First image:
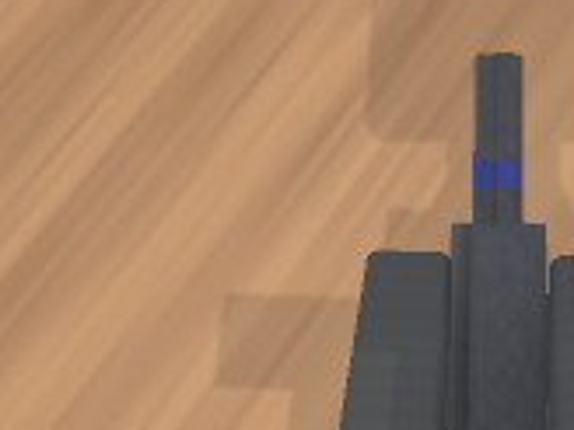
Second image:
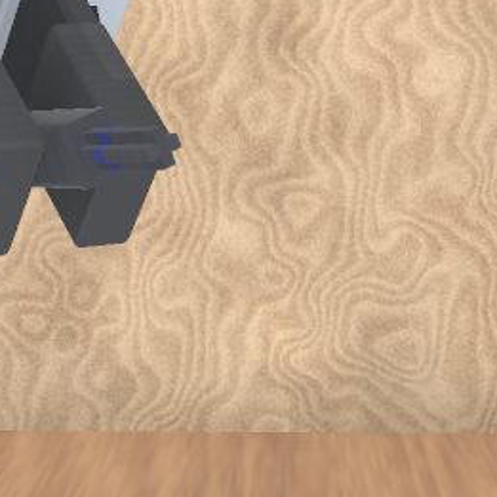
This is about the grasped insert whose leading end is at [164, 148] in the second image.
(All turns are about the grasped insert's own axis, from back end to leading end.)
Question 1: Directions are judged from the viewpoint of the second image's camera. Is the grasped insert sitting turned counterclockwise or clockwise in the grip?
counterclockwise
